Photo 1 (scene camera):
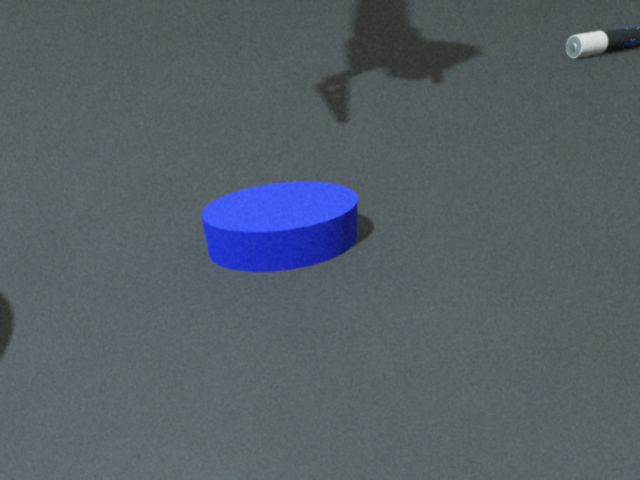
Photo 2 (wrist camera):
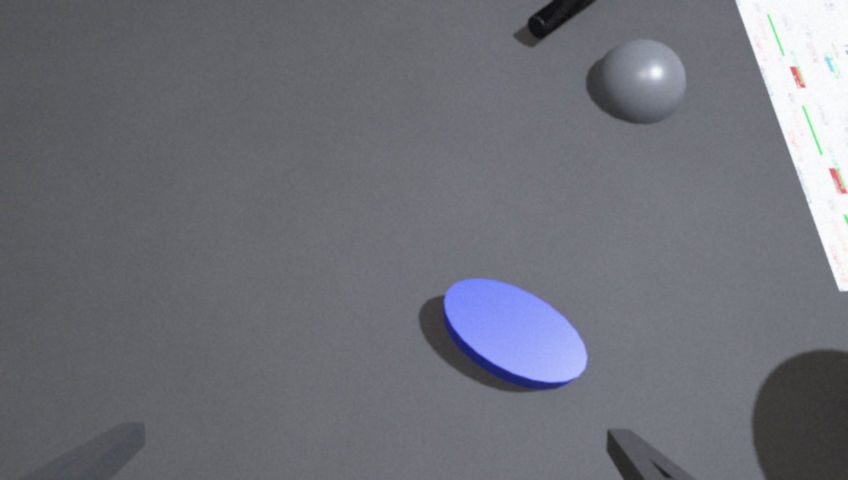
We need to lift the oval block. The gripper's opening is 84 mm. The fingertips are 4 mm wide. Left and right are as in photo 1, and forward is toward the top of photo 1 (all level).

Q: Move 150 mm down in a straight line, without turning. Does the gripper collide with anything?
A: No
